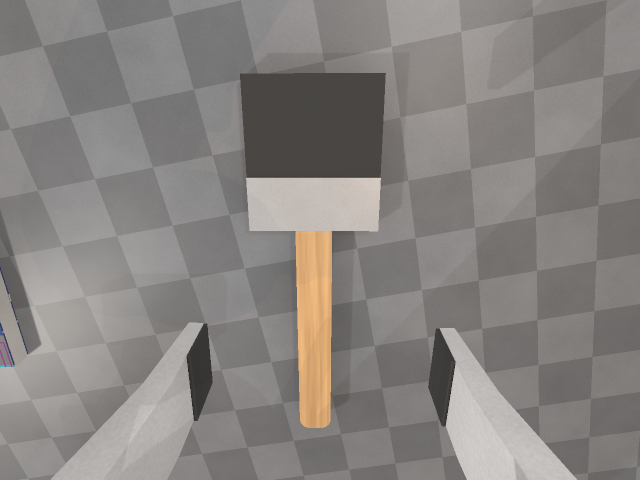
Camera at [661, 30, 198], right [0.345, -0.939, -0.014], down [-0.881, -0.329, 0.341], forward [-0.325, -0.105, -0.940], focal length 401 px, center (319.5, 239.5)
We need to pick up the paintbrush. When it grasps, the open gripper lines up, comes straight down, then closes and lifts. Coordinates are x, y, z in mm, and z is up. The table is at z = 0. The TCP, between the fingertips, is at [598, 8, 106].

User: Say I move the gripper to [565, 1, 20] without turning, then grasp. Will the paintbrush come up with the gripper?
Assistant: No
